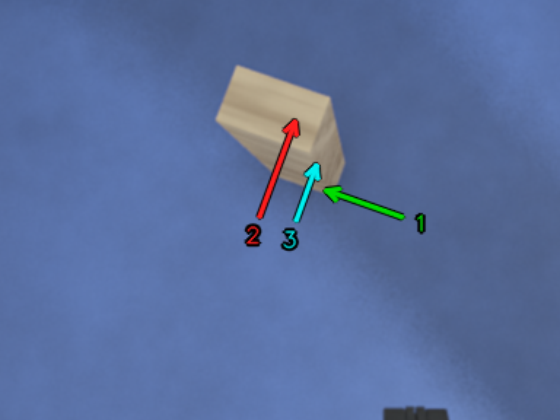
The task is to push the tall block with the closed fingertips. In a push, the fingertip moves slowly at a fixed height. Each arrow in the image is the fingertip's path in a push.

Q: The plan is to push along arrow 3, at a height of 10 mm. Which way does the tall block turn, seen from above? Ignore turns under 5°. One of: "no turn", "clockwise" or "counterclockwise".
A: counterclockwise
